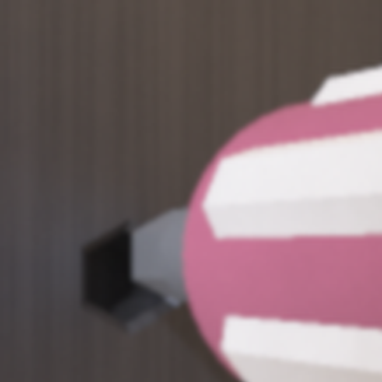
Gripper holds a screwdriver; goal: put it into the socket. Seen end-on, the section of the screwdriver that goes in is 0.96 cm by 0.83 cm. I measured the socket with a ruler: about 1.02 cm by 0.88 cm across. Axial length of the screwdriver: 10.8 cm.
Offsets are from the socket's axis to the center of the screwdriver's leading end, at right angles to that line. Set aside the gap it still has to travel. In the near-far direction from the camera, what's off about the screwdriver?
It's too far from the camera.

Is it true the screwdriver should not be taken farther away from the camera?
Yes

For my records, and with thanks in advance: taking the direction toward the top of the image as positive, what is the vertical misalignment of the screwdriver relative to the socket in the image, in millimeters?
+2.4 mm

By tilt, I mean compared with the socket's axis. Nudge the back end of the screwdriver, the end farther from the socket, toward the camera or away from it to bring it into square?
Away from it

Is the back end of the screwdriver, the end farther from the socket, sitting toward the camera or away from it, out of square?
Toward the camera

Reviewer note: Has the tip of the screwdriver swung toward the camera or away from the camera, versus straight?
The tip has swung 5° away from the camera.
